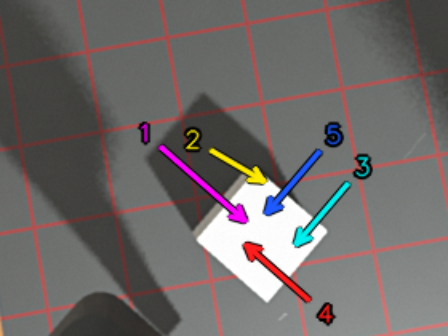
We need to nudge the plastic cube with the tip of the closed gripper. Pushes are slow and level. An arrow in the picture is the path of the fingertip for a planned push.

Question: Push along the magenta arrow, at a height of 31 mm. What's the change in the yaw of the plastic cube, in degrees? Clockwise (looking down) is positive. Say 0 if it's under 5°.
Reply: 0
